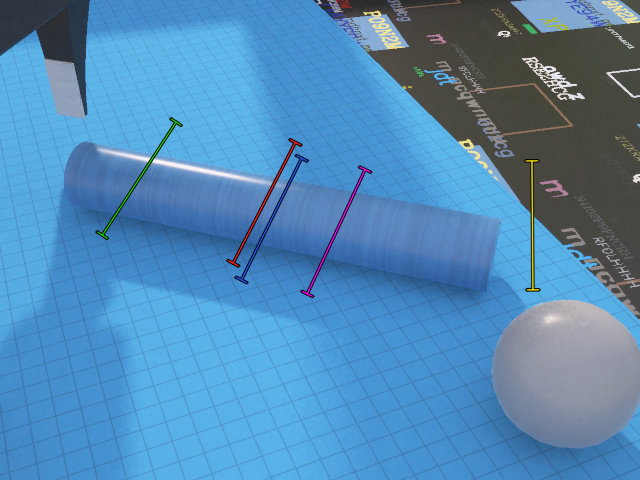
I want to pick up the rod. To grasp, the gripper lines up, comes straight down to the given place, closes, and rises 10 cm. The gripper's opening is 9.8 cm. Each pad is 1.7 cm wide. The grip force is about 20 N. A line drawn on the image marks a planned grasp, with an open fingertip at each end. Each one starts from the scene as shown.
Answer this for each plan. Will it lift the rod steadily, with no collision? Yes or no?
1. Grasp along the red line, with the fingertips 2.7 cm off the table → No
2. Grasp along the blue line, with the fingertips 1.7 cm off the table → Yes
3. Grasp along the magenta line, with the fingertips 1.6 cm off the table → Yes
